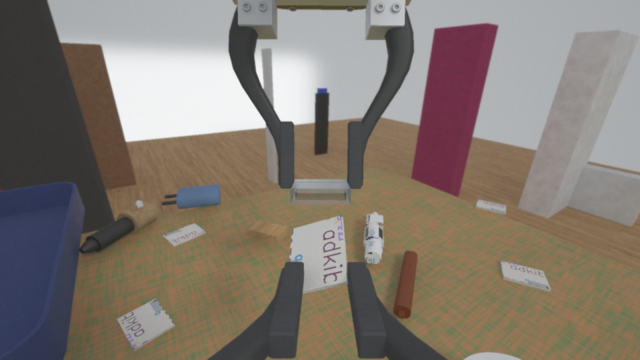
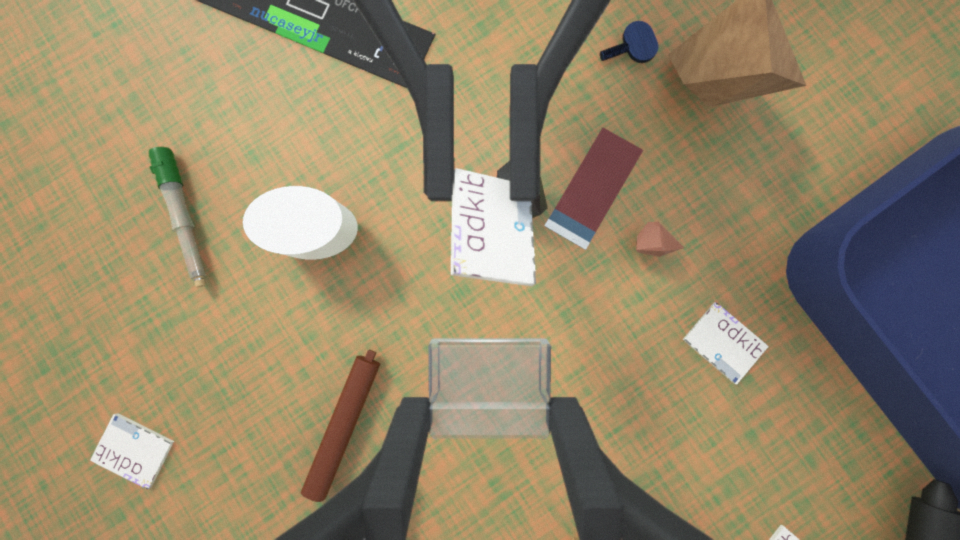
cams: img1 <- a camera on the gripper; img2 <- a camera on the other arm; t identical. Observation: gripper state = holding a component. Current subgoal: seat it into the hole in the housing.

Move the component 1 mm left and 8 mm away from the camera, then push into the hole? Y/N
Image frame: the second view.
No. That move goes the wrong way. Tilt the component's tail end 27° toward the camera, pivoting on its leading end. Twist it 22° clockwise, as seen from its tail end. Shift the component 1 mm left and 8 mm toward the camera. Then slide it straight in.
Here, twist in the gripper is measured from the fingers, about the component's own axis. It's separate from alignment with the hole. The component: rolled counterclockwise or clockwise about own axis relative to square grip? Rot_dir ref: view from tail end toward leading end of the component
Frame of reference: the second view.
Counterclockwise
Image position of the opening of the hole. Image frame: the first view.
(320, 196)
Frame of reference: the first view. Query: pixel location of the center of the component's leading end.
(317, 223)
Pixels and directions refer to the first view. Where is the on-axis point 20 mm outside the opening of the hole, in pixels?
(320, 210)
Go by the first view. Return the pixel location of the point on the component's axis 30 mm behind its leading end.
(316, 284)
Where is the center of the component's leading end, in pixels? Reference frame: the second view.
(494, 279)
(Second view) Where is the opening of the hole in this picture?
(489, 342)
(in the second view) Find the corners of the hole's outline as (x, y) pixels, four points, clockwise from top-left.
(439, 340), (539, 340), (541, 344), (437, 344)
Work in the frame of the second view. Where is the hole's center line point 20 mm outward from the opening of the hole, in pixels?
(489, 263)
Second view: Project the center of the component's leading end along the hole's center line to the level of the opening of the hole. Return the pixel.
(494, 335)
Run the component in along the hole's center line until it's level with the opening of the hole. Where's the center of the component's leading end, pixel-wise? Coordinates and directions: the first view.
(317, 212)
